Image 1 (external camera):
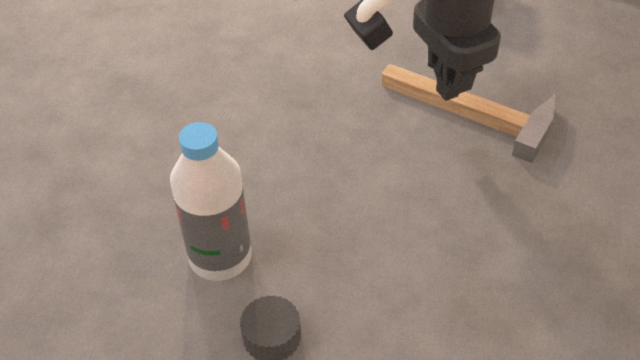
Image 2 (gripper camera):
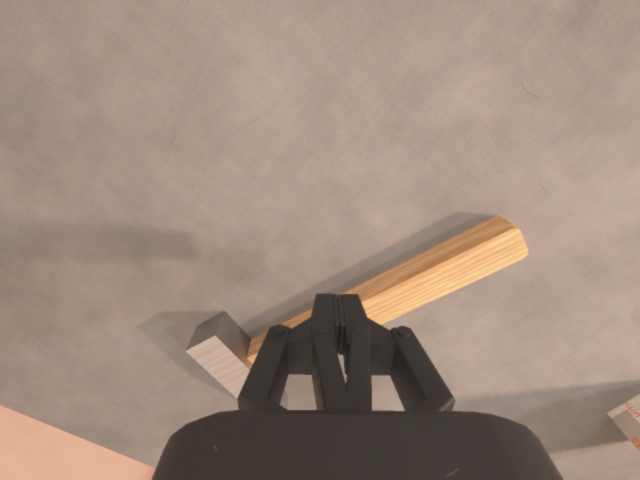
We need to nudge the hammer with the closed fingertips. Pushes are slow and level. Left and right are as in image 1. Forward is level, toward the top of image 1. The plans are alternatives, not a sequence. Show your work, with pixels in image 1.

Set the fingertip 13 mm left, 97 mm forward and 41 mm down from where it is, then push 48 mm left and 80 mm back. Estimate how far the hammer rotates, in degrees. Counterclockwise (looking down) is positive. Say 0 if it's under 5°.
Center of mass: (526, 127)
Path: (423, 61) to (384, 111)
Looking along the push, its line passes 139 mm right of the center of mass.
Pushing on the right turns it counterclockwise.
Answer: 29

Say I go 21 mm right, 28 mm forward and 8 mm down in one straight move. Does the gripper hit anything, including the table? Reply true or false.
Path of the gripper's tip: (447, 93) to (463, 80)
Height above the table: 51 mm to 43 mm
Nothing is in the way.
Answer: false
